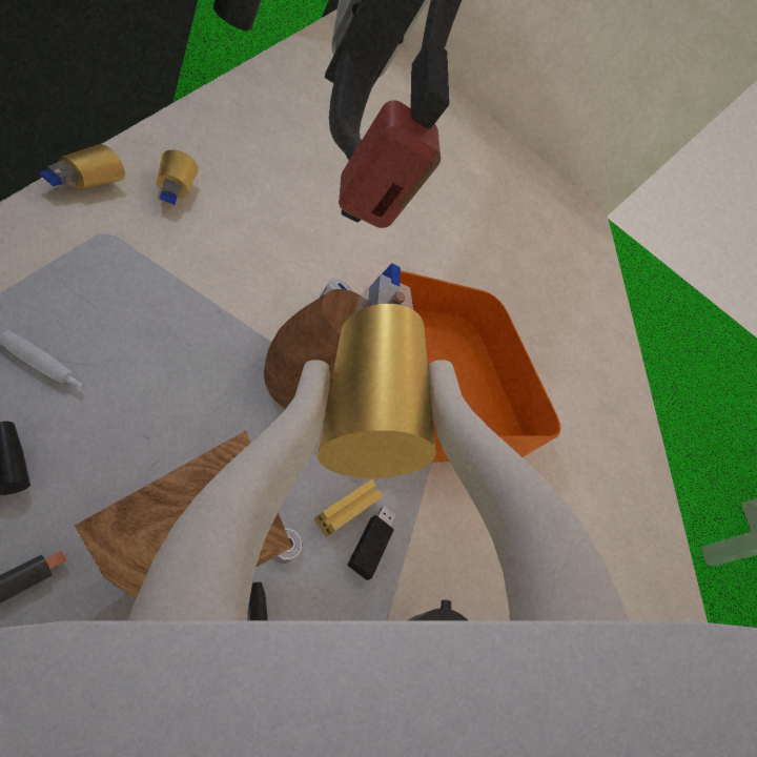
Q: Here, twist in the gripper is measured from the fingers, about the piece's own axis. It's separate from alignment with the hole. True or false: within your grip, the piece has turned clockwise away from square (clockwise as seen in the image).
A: True
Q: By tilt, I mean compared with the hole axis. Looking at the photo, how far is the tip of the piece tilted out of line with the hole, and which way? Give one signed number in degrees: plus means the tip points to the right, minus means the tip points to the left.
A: 2°
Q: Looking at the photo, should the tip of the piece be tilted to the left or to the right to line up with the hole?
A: To the left.
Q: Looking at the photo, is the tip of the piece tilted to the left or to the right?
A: To the right.
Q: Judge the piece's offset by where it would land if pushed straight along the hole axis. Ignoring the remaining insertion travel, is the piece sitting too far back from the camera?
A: Yes.
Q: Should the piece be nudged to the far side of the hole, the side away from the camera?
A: No
